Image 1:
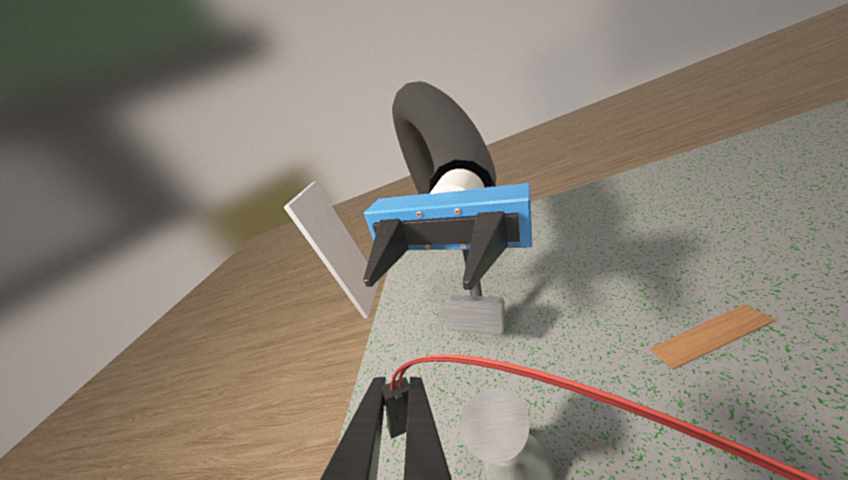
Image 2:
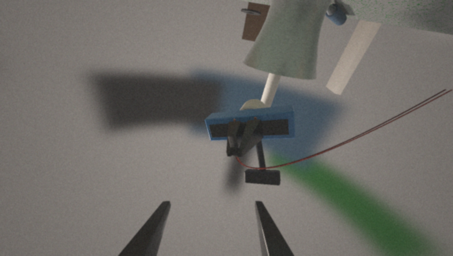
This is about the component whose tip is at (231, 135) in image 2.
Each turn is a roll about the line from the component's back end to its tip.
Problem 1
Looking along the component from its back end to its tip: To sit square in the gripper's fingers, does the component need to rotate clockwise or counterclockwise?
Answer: clockwise

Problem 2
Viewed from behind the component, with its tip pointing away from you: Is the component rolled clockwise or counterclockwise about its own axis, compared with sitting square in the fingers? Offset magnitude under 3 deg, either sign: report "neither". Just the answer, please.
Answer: counterclockwise

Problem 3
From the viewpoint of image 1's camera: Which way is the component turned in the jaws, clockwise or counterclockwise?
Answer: counterclockwise
